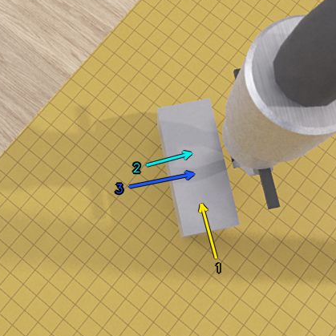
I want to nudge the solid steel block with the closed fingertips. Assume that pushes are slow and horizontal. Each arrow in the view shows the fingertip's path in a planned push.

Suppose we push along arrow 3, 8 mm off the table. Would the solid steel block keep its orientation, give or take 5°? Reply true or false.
true

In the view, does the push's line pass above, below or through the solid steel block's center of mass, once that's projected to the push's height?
Through it

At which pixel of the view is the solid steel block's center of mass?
[194, 170]

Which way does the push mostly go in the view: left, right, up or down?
right

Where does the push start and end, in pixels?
From [129, 186] to [192, 174]
